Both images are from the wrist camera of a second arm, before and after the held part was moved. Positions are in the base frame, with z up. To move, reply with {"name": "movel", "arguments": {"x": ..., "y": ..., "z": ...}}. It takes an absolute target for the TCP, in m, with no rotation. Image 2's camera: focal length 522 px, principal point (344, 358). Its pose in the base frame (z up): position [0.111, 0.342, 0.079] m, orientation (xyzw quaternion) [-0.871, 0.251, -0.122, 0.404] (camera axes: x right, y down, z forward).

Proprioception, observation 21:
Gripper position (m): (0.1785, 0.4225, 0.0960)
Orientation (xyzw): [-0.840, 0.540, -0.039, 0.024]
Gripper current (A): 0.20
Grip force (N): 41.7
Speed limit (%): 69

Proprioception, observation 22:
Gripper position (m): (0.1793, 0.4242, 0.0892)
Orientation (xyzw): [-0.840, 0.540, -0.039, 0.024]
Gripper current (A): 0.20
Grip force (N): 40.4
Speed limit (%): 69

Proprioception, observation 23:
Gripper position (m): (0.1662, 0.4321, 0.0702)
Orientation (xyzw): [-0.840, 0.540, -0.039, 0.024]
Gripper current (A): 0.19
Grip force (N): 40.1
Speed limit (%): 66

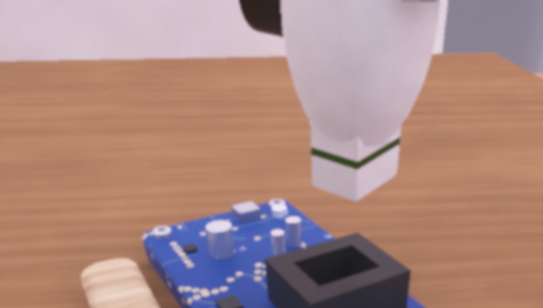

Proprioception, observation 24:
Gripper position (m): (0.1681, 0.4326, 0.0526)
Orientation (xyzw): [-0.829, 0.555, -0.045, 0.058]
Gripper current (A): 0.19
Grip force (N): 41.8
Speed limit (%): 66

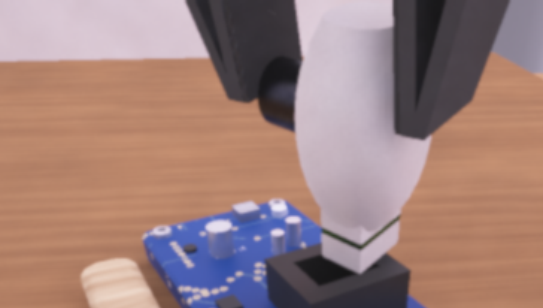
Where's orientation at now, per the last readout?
[-0.829, 0.555, -0.045, 0.058]

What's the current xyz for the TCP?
(0.1681, 0.4326, 0.0526)

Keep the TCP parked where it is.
{"name": "movel", "arguments": {"x": 0.1681, "y": 0.4326, "z": 0.0526}}
